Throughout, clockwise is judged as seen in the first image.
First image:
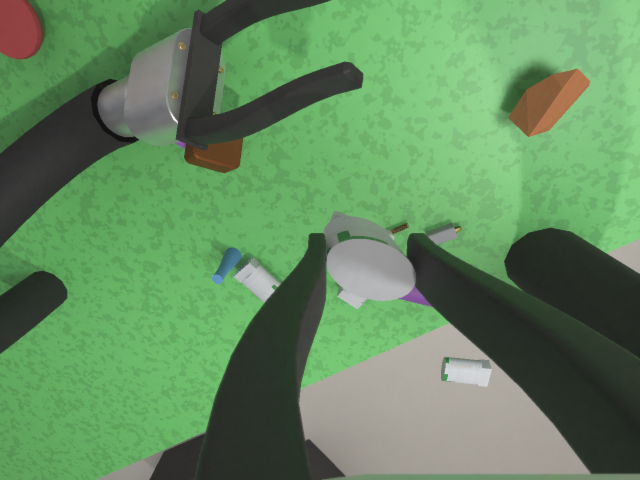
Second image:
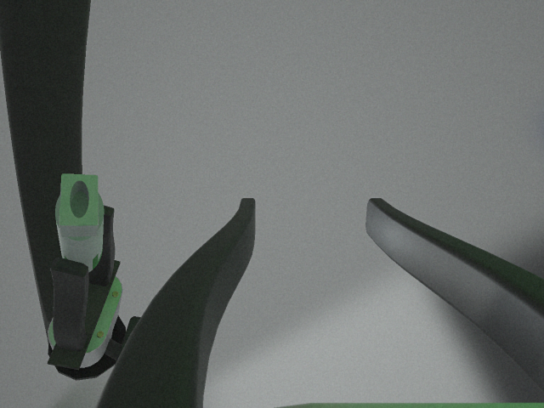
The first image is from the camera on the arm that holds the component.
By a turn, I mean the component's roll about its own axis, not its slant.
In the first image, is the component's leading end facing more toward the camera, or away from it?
away
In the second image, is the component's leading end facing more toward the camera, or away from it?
toward
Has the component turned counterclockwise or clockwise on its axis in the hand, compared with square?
clockwise
